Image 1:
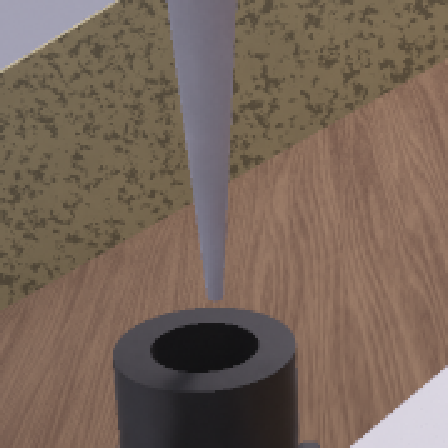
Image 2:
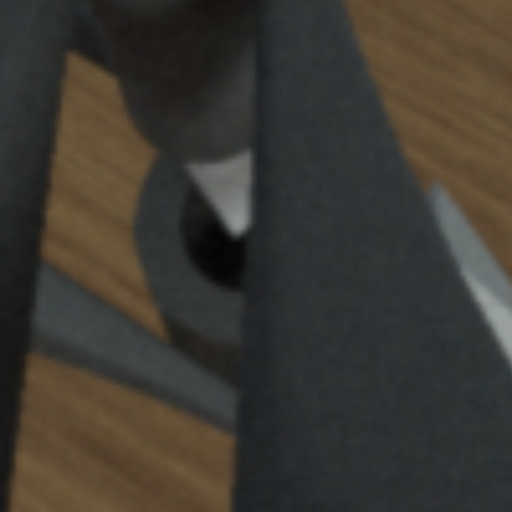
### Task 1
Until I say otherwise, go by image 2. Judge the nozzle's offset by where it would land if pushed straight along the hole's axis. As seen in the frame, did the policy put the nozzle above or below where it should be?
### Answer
Below
